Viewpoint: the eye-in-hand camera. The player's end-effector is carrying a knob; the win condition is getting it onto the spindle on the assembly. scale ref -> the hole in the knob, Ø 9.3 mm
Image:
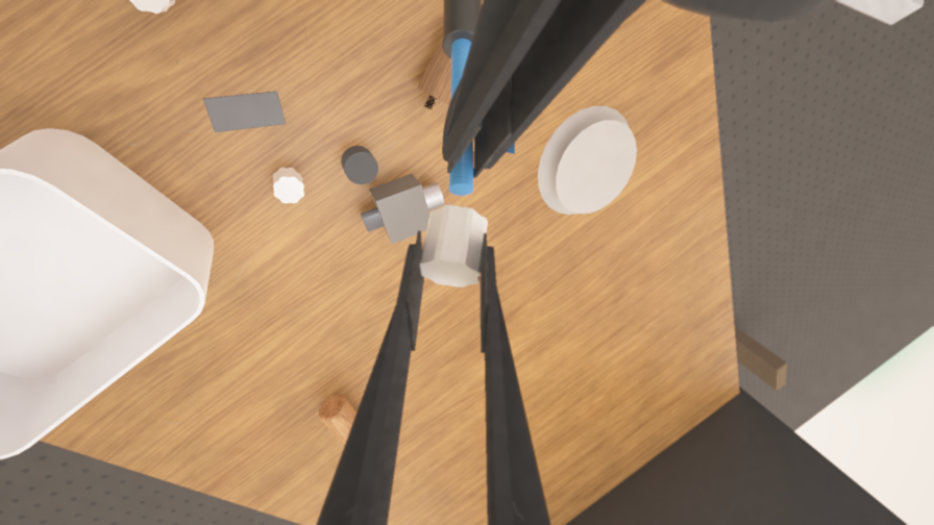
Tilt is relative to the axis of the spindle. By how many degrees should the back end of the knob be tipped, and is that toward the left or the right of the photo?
8°, toward the right.
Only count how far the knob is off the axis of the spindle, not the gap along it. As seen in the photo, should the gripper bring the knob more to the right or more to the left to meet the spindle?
It should bring it more to the right.
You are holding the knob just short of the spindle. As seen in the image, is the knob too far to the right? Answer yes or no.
No
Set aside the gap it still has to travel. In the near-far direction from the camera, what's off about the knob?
It's too far from the camera.
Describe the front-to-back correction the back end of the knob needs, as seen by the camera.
Leaning away from the camera
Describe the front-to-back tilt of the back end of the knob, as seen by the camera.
Leaning toward the camera
